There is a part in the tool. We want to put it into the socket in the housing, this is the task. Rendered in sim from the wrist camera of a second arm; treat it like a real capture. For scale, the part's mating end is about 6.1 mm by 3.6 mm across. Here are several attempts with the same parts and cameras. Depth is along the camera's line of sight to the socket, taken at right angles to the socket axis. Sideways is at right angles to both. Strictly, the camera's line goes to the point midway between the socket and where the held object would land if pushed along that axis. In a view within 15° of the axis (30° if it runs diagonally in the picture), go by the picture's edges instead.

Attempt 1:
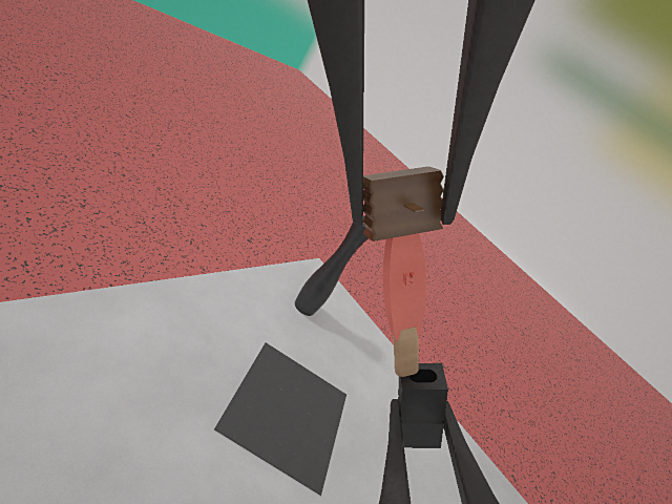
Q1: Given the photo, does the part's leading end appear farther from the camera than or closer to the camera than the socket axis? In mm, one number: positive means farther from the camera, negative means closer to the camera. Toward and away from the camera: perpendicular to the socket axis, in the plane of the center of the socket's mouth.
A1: 0.5

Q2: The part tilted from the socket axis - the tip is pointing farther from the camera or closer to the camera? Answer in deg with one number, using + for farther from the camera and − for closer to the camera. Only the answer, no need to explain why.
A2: -8

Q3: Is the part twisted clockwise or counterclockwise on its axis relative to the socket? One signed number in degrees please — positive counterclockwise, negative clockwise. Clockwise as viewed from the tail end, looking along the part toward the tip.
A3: 19

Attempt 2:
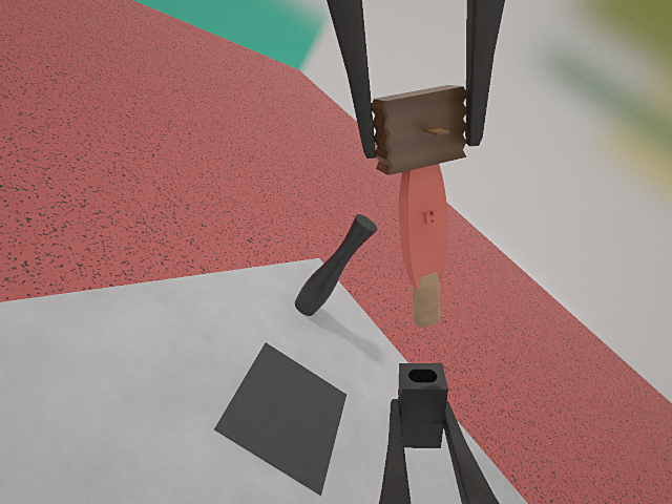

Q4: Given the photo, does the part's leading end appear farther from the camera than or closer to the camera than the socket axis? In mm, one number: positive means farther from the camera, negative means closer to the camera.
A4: 1.6

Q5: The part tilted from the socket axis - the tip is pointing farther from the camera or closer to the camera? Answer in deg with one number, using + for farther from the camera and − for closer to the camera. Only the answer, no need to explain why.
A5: -2

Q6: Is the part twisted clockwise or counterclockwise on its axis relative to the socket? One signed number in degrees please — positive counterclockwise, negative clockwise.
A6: 22

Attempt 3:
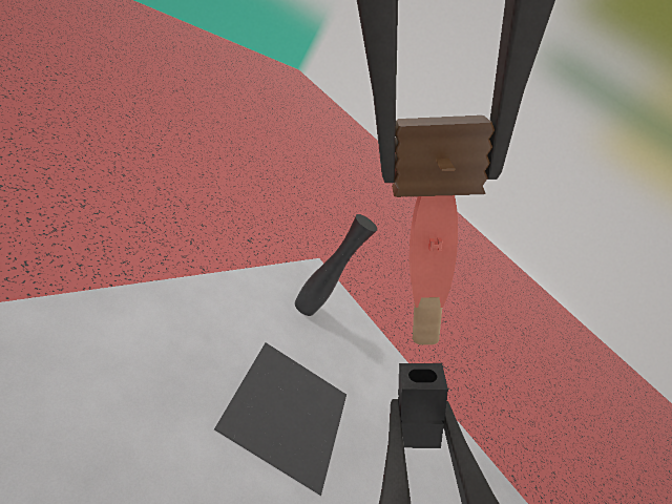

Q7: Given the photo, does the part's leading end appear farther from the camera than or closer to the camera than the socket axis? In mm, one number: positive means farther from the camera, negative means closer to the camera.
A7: 0.0

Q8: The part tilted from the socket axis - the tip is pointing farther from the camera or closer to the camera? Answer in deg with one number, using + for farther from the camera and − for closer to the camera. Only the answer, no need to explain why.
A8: 0

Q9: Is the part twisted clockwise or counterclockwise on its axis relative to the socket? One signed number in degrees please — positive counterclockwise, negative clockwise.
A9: 0

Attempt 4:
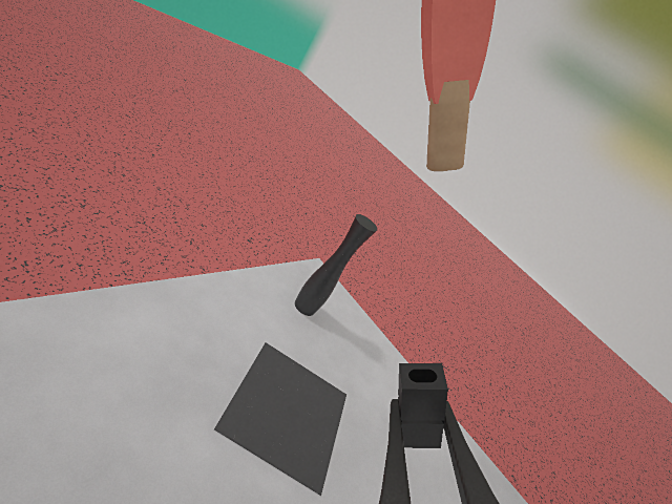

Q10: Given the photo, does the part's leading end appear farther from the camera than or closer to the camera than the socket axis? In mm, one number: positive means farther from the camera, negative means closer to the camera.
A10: -5.9

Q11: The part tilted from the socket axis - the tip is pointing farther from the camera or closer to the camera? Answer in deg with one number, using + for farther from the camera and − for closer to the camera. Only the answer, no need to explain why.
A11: 0

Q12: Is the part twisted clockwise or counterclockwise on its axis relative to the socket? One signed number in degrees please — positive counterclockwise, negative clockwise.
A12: 12

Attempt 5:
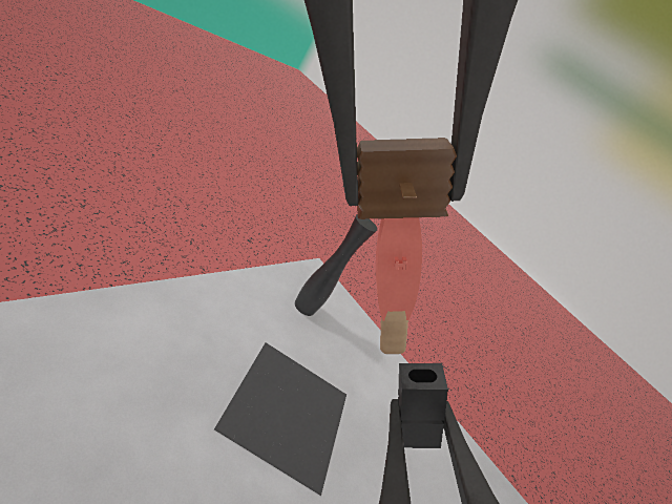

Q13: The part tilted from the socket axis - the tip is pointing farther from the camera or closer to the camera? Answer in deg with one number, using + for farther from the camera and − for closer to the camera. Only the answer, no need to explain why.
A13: 3

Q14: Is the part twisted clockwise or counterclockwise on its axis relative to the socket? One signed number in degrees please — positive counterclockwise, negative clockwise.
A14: 2

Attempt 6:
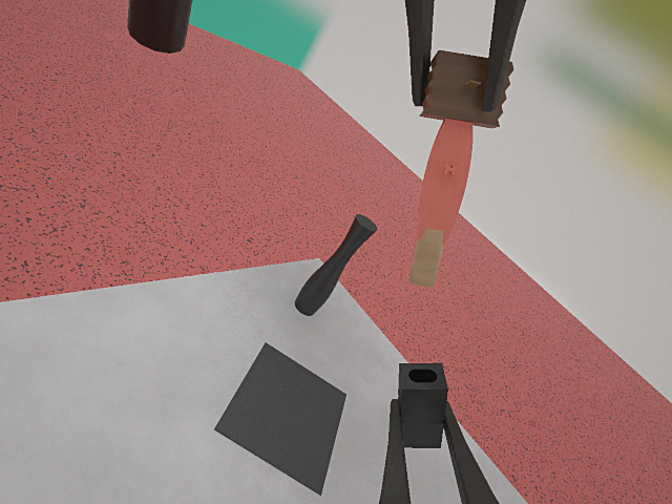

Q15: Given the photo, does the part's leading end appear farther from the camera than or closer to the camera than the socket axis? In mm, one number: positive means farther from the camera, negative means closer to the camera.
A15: 7.7

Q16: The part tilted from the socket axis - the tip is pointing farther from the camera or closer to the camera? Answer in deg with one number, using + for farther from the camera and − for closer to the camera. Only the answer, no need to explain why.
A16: -19

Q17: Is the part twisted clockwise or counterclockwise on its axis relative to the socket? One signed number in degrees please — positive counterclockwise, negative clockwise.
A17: -2

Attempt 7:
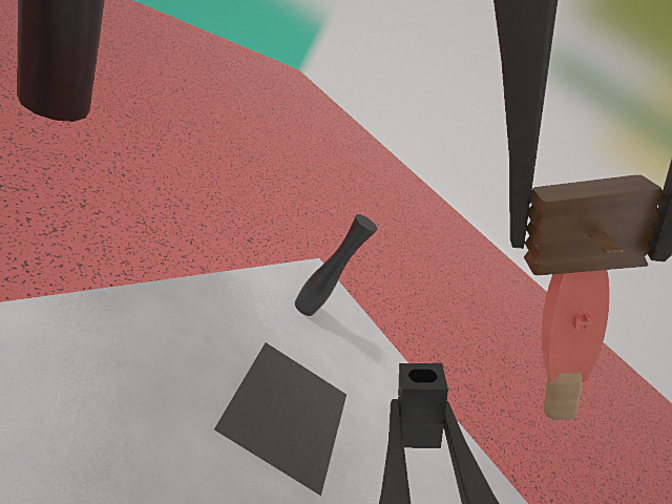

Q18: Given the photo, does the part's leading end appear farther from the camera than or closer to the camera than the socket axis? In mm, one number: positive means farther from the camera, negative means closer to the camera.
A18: -3.6

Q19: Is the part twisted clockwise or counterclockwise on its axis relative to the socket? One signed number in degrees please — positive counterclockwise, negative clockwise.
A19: -3

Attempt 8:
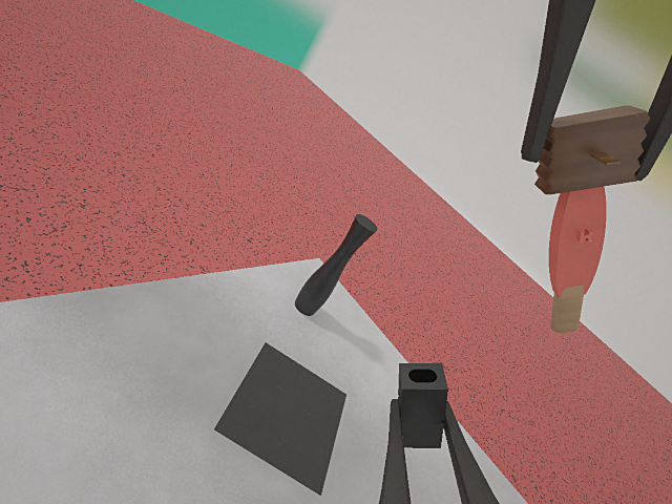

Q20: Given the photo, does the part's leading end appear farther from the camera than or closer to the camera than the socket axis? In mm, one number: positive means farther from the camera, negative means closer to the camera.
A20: 17.1

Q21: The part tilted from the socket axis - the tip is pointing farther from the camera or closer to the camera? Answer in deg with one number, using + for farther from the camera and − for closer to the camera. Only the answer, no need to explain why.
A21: 3

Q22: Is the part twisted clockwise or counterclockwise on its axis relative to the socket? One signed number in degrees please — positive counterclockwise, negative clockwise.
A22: 2
